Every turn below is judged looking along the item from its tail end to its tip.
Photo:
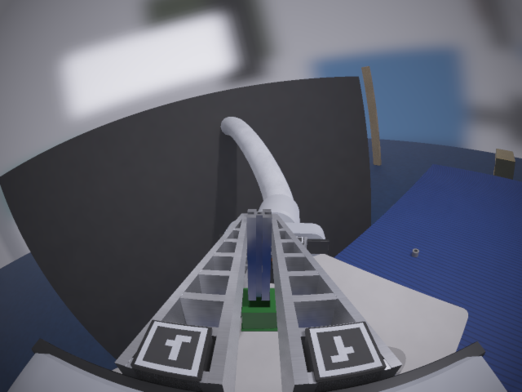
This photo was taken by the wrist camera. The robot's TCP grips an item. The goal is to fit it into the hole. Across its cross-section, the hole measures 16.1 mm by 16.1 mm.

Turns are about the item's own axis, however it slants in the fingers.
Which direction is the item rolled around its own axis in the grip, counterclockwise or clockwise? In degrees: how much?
0 degrees
